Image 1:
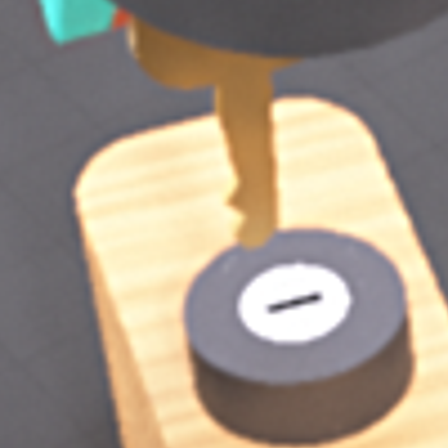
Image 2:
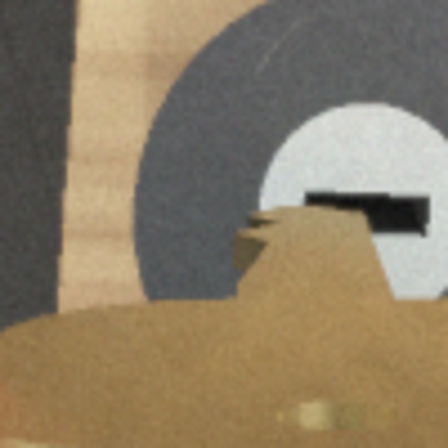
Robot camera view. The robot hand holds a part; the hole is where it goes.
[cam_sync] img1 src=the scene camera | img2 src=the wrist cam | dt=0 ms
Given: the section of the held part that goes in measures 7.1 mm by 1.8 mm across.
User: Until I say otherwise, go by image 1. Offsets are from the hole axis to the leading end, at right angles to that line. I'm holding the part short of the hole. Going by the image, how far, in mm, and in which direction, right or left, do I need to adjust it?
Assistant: 4.0 mm, right
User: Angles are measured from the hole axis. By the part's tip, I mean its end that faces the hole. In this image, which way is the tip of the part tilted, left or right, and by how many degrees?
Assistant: Left, 3 degrees
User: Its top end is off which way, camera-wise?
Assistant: Toward the camera.
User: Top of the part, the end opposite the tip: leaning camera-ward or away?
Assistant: Camera-ward
